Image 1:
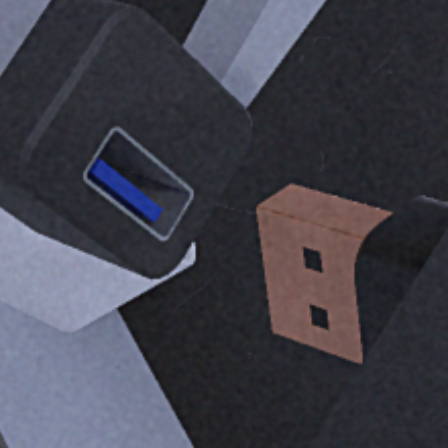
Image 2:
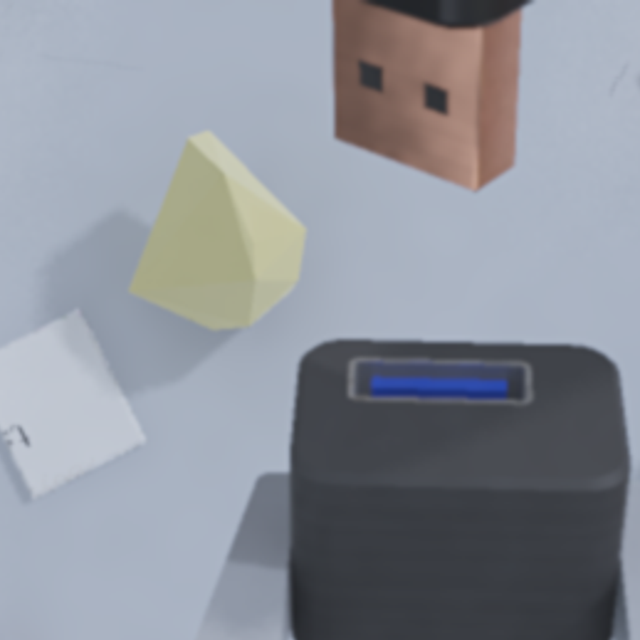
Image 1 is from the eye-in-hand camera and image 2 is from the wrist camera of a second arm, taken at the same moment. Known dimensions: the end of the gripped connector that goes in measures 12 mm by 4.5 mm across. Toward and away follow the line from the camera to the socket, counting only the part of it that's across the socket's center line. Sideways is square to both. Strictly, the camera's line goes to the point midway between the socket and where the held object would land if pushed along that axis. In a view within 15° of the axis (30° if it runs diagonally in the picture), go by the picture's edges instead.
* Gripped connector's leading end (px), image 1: (280, 257)
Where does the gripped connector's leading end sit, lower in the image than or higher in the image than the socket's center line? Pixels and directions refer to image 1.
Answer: Lower
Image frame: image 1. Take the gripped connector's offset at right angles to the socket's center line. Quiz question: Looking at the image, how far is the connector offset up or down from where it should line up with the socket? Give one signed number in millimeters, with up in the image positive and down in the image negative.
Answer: -2 mm
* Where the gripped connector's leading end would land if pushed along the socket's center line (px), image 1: (143, 206)
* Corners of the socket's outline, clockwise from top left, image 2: (354, 361), (525, 365), (527, 401), (352, 397)
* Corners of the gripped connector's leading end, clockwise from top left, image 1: (253, 205), (290, 181), (306, 306), (270, 333)
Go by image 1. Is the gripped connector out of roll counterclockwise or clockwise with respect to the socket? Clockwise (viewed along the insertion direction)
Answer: Clockwise
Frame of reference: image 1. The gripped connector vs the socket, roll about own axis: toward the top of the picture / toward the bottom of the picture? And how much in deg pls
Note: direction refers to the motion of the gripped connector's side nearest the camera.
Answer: Up, 37°
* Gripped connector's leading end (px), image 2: (423, 154)
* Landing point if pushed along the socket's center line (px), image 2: (416, 370)
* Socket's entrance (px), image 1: (140, 185)
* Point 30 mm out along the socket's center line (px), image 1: (403, 279)
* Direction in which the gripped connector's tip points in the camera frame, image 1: [-0.84, -0.14, 0.52]
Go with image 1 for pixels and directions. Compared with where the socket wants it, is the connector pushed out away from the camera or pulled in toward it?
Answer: Pushed out
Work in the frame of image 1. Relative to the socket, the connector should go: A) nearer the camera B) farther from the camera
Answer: A
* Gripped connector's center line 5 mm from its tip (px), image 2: (424, 84)
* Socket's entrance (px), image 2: (439, 381)
